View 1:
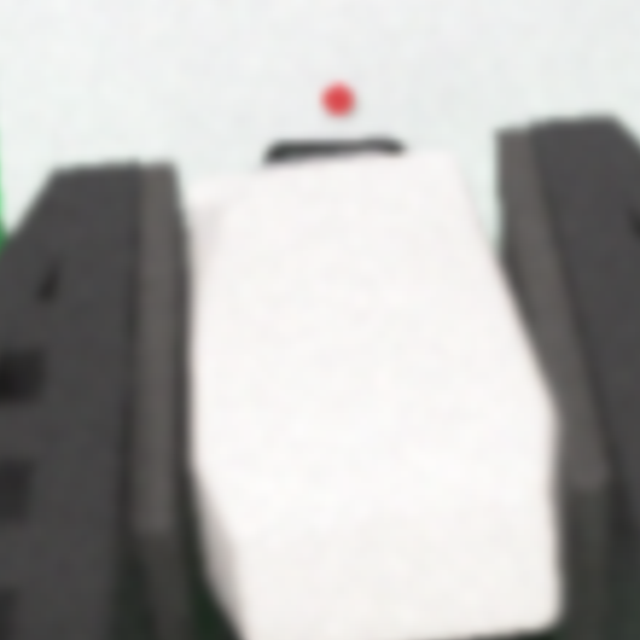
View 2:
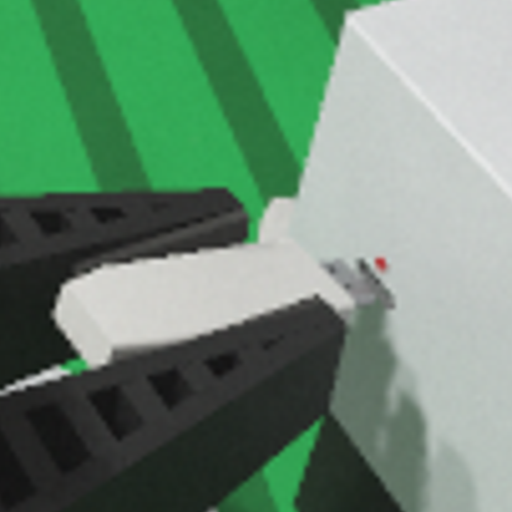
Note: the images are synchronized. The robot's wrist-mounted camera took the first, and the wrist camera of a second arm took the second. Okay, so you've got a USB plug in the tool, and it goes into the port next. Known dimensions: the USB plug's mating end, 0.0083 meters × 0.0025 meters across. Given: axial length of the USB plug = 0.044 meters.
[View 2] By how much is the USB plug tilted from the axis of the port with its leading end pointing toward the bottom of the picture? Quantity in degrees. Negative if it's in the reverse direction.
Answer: 7
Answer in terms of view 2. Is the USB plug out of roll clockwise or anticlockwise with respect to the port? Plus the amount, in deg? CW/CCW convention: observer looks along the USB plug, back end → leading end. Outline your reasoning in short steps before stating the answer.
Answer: Across its leading end, its midline runs from [336, 262] to [374, 301]
Matched to the port, that would run from [338, 260] to [373, 303]
So it's rolled about 6° anticlockwise
So: 6° anticlockwise
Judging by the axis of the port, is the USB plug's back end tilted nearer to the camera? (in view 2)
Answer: yes
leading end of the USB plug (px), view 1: [319, 176]
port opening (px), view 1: [336, 159]
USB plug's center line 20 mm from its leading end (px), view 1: [348, 321]
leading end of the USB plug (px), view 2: [355, 281]
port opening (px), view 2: [375, 284]
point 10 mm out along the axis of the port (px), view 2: [312, 307]
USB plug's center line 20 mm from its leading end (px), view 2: [238, 302]
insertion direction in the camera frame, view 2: [0.91, -0.27, 0.31]
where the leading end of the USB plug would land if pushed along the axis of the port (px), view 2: [371, 276]
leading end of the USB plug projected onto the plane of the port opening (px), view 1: [317, 151]
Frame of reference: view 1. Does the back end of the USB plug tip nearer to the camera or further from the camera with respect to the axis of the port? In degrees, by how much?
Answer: 14° nearer
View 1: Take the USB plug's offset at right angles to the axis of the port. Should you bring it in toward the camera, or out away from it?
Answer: Out away from it
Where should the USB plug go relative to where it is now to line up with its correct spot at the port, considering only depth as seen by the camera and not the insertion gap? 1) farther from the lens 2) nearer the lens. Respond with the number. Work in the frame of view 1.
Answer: 1
